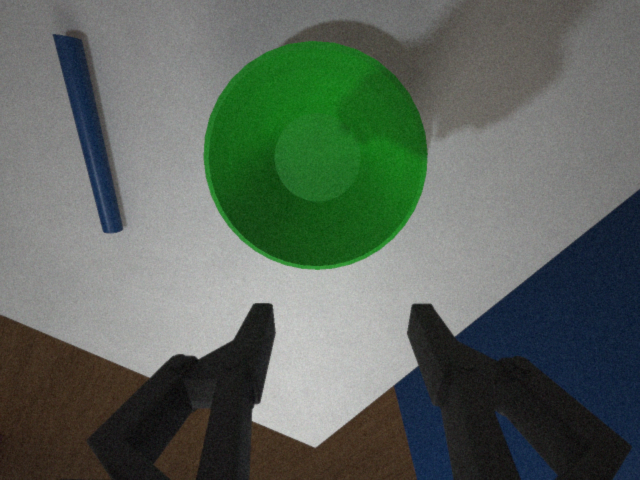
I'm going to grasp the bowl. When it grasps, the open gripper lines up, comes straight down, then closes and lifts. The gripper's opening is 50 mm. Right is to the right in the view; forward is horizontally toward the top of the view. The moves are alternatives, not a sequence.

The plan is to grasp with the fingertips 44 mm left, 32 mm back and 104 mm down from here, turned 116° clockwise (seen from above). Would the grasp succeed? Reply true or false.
false

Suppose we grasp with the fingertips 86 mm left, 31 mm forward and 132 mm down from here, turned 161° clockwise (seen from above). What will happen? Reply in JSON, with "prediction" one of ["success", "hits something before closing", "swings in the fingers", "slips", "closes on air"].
{"prediction": "swings in the fingers"}

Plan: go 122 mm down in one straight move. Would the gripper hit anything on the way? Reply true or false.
false
